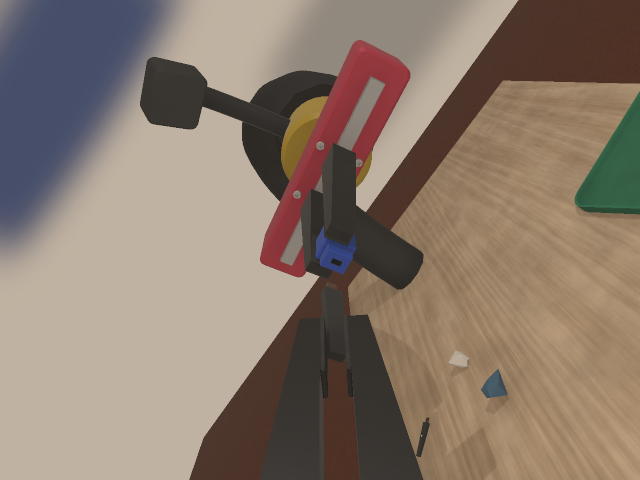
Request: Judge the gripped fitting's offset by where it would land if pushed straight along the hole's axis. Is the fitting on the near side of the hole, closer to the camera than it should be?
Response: Yes

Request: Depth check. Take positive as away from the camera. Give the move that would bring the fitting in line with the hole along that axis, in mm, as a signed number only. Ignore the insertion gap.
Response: +3.7

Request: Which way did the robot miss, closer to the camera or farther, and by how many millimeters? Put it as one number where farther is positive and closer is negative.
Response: -3.7 mm

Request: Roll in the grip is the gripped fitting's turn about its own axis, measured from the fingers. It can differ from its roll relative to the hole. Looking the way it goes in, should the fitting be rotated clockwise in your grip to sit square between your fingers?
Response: No

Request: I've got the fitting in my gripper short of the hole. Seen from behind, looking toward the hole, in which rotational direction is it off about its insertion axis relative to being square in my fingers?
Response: Clockwise

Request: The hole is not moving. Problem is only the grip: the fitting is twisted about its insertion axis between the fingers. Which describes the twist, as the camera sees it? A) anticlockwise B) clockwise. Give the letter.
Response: B

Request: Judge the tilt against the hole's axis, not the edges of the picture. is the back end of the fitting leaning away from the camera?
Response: no

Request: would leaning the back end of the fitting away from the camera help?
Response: yes

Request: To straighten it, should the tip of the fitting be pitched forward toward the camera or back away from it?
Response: The tip should be pitched forward toward the camera.

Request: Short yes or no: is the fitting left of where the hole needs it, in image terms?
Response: Yes

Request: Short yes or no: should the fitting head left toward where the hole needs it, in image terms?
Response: No

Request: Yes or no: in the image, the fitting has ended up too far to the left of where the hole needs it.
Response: Yes
